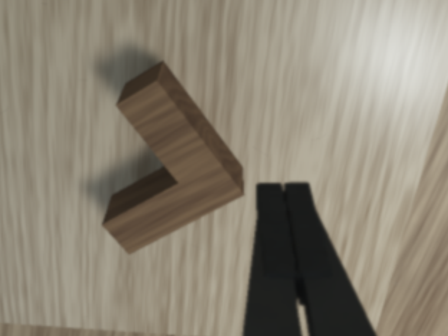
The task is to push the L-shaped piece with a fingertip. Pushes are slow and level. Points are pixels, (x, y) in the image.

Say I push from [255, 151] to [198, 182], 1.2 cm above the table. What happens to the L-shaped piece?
It slides, and turns clockwise by about 25° (seen from above).
